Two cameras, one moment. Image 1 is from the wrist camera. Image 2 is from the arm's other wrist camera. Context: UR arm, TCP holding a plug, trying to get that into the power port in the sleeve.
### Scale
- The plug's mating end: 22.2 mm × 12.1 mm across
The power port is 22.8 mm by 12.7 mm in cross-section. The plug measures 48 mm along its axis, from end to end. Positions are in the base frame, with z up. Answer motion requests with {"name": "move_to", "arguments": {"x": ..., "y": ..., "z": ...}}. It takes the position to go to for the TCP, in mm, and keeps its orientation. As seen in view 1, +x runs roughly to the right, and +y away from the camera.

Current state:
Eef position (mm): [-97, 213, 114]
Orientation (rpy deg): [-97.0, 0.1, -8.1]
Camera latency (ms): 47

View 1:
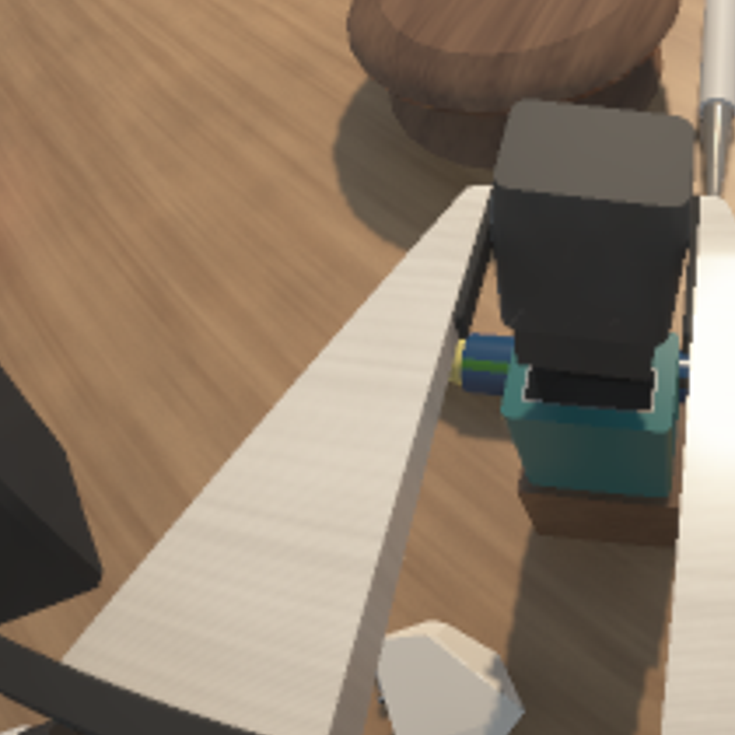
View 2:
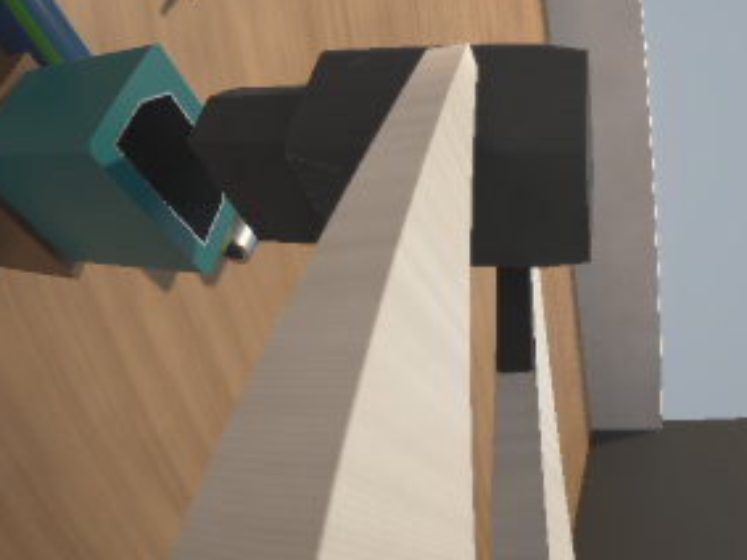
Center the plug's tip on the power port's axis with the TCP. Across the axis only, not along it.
{"name": "move_to", "arguments": {"x": -97, "y": 213, "z": 114}}
